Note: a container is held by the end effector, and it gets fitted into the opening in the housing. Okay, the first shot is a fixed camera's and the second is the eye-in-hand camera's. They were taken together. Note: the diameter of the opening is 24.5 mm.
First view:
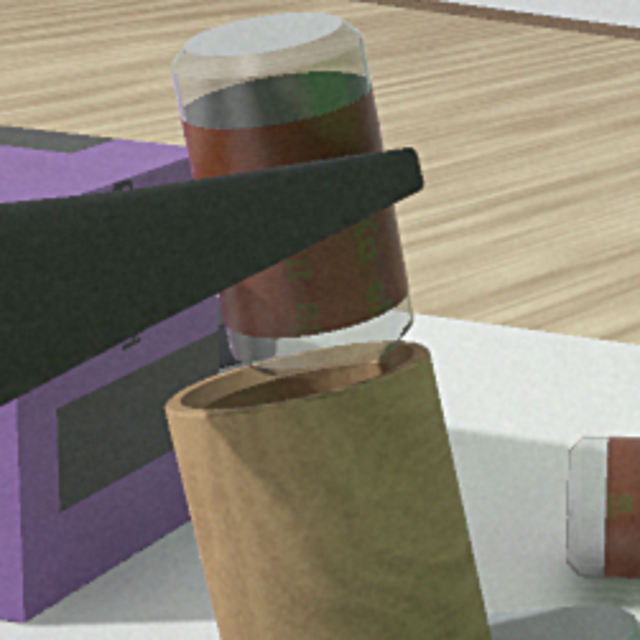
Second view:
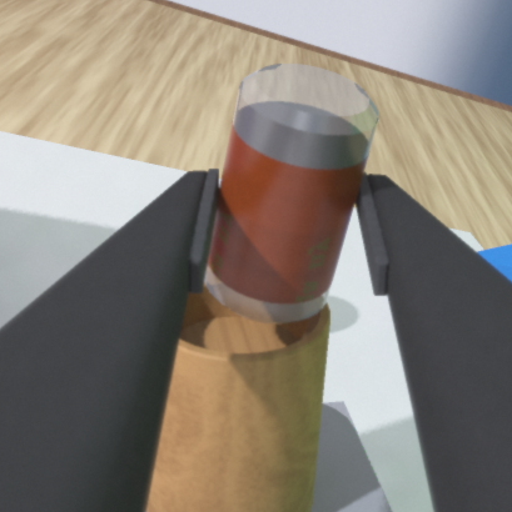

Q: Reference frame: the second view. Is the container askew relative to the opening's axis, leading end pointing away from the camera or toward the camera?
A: Away
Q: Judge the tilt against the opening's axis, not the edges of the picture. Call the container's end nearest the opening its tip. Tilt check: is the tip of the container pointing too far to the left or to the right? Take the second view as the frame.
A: left
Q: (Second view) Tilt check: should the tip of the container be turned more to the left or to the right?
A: right
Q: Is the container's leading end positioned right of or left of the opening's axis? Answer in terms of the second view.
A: Right
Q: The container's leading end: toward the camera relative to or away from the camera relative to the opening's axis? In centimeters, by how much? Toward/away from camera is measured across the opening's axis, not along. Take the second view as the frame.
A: 0.1 cm away
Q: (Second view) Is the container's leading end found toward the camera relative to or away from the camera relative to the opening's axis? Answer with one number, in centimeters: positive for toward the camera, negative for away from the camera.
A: -0.1
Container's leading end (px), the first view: (326, 347)
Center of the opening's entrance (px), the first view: (298, 375)
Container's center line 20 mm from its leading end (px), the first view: (295, 191)
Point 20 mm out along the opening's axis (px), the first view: (261, 215)
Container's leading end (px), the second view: (264, 290)
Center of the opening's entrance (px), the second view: (239, 307)
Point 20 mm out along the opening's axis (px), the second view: (244, 202)
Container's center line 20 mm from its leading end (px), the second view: (287, 194)
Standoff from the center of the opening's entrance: 0.3 cm
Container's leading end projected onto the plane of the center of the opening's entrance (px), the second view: (263, 304)
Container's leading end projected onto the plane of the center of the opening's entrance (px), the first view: (331, 371)
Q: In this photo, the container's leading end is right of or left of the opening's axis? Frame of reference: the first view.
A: Right
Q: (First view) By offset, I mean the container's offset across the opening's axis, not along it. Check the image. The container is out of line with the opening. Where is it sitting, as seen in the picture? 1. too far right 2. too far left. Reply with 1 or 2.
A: 1
